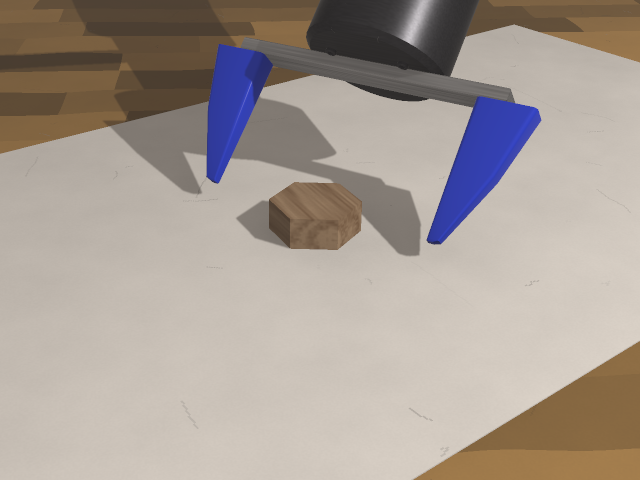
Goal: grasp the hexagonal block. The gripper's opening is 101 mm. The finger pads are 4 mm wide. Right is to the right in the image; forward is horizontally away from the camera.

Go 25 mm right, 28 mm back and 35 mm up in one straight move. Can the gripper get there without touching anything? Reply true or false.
true
